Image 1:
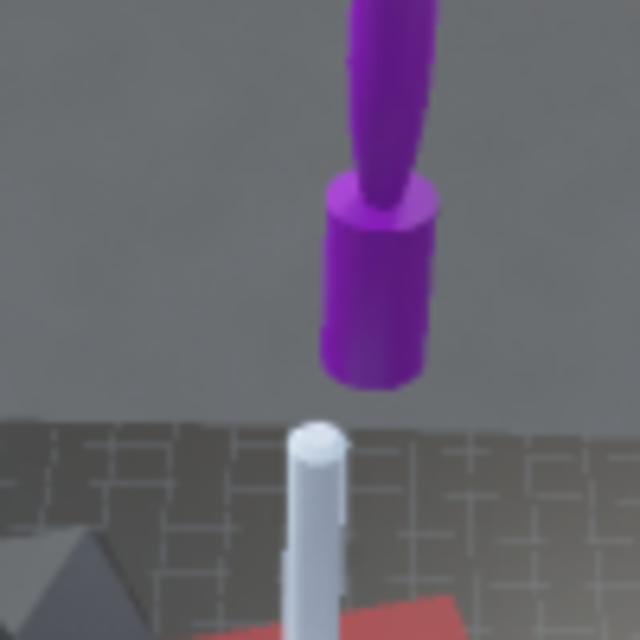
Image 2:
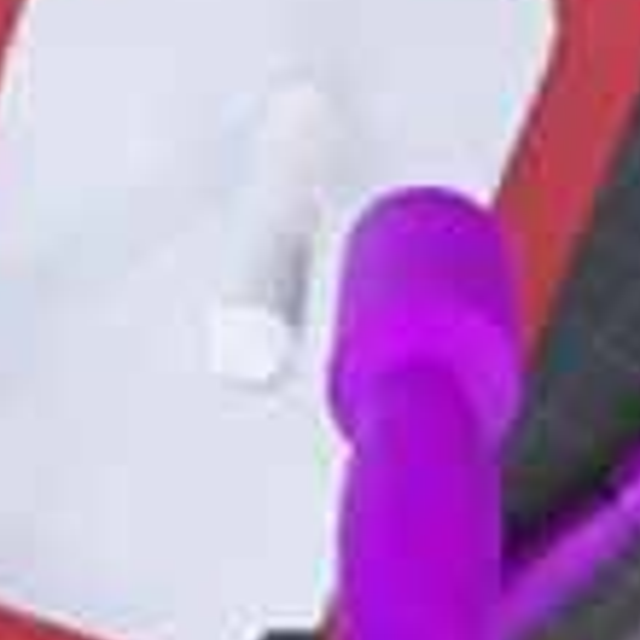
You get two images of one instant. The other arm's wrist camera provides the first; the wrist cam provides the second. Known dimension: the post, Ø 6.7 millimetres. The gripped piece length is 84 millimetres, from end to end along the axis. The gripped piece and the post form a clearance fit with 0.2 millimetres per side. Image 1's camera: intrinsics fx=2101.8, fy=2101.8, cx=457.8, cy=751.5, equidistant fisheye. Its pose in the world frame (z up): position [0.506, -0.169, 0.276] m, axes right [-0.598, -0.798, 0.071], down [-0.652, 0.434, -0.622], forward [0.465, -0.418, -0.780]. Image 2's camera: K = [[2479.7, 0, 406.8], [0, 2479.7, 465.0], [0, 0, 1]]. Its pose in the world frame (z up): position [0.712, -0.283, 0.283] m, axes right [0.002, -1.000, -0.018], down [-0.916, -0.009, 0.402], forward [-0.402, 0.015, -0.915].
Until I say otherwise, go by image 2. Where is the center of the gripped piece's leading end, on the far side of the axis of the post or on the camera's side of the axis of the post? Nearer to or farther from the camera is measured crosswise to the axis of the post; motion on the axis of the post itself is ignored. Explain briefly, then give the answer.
Image 2: leading end at (426, 265), post at (252, 357)
Image 1: leading end at (372, 358), post at (318, 434)
Let g be the gap along the axis, d the offset away from image 2's camera, and s the offset to the right in image 2
s ≈ 11.6 mm
In image 2 it looks -8.9 mm out along the axis: 0.37 g + 0.93 d - 0.08 s = -8.9
In image 1 it looks 9.1 mm out along the axis: 0.73 g - 0.6 d + 0.32 s = 9.1
Solving: g = 0.3 mm, d = -8.7 mm
Final answer: camera's side
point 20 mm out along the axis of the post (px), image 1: (322, 296)
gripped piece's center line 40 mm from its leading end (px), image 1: (389, 71)
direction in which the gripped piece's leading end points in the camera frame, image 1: [-0.07, 0.62, 0.78]
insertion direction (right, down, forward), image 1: [-0.07, 0.62, 0.78]
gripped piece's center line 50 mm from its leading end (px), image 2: (416, 577)
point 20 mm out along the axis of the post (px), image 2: (229, 468)
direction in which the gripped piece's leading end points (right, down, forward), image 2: [0.02, -0.40, 0.92]
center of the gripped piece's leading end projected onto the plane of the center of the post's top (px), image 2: (426, 264)
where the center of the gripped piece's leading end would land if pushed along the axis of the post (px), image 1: (372, 359)
